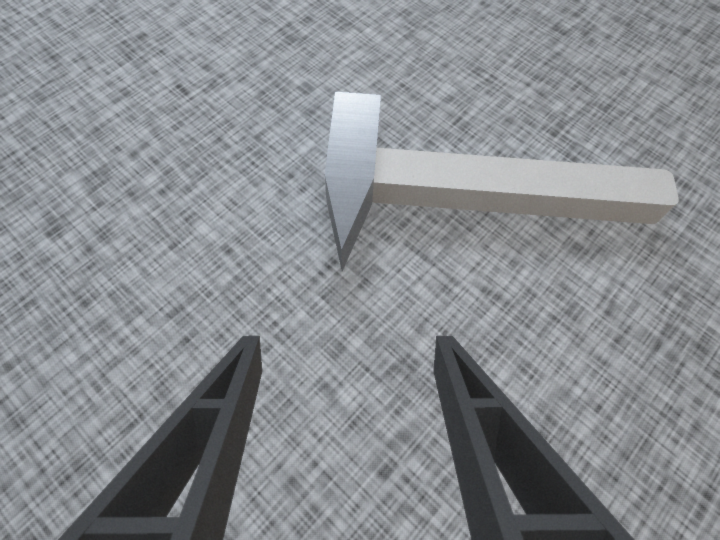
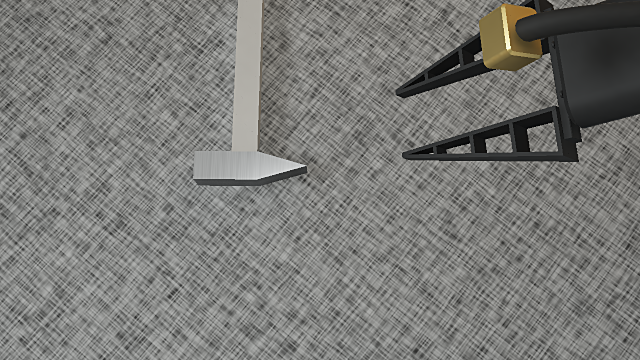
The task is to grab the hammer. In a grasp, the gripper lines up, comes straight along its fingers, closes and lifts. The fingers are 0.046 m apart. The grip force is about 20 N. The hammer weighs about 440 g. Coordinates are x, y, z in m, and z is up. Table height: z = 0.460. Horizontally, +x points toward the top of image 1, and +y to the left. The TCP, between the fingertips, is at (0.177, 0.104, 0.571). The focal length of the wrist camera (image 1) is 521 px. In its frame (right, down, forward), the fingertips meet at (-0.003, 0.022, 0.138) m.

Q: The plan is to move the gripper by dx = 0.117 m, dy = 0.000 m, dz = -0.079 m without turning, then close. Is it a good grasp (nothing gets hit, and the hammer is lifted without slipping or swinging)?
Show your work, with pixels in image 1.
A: Open fingertips: (304, 173) and (396, 174)
Their height above the table: 0.032 m
Way in: clear.
Between the pads: nothing. They close 0.003 m to the side of it.
Answer: No.

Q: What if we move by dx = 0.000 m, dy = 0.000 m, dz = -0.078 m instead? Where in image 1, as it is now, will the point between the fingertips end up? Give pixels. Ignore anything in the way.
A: (348, 411)

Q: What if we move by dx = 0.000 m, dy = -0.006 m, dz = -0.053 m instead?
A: (364, 397)
